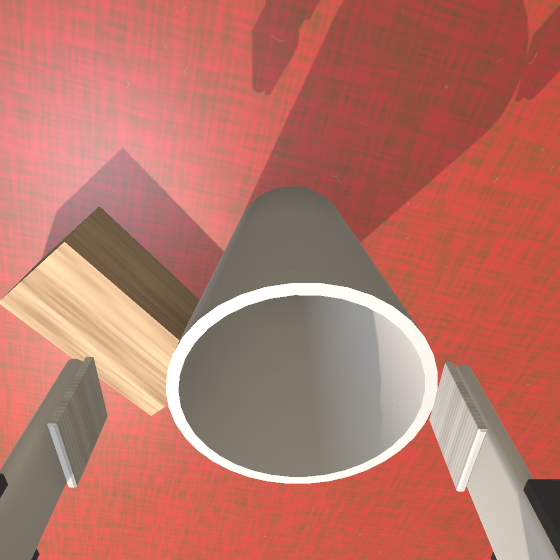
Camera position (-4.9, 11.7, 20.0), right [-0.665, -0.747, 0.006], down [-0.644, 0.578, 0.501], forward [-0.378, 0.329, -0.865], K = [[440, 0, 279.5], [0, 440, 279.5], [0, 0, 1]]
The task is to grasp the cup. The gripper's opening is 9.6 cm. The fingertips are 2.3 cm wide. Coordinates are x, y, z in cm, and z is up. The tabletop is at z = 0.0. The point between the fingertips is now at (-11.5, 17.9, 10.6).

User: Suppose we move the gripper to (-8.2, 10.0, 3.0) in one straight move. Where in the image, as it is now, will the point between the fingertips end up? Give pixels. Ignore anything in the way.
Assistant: (377, 70)

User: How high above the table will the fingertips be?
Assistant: 3.0 cm

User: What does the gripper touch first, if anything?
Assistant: Nothing
